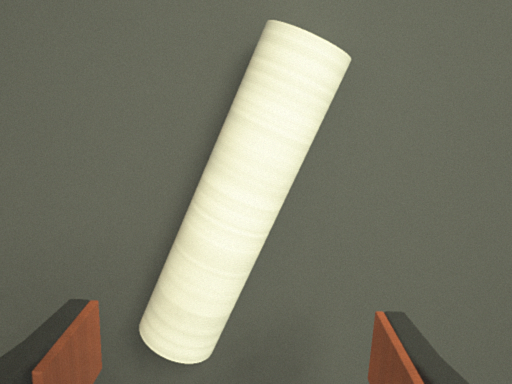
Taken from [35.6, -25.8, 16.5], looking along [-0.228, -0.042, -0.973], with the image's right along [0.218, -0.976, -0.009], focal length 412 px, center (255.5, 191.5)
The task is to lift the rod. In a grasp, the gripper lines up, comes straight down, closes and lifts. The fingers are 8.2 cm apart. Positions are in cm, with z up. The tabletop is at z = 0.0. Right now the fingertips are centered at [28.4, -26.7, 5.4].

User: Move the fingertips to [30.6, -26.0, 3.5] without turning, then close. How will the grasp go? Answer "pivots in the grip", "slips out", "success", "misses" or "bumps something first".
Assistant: misses

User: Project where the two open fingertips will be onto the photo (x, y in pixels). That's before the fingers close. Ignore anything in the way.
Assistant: [110, 241] and [354, 251]

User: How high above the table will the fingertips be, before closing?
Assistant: 3.5 cm

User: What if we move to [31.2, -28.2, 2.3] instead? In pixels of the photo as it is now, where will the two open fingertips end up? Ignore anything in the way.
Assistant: [187, 225] and [413, 234]

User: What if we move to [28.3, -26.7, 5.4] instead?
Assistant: [100, 336] and [370, 347]

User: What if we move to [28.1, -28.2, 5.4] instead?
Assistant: [148, 351] and [415, 362]

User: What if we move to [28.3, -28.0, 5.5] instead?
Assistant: [142, 346] and [413, 356]
